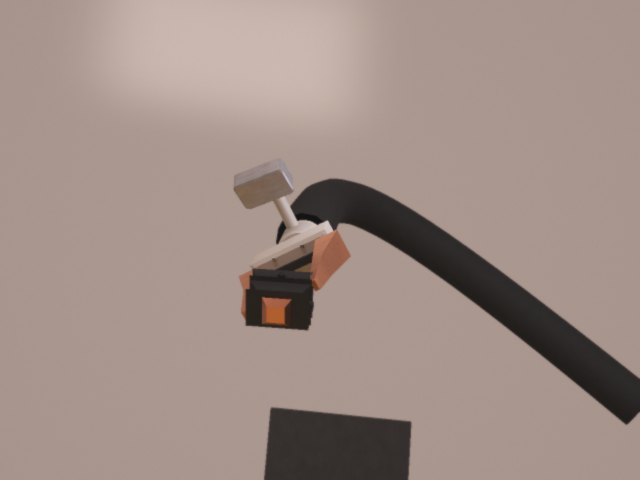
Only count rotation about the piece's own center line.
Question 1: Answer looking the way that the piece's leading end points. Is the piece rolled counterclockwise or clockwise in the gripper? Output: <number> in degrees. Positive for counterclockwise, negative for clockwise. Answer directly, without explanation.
29.8

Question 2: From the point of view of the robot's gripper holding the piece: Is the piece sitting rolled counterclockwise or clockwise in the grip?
counterclockwise

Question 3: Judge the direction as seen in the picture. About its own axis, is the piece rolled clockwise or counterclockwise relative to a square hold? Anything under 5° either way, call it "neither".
clockwise

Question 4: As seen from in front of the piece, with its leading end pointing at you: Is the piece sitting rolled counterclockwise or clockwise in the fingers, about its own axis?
clockwise
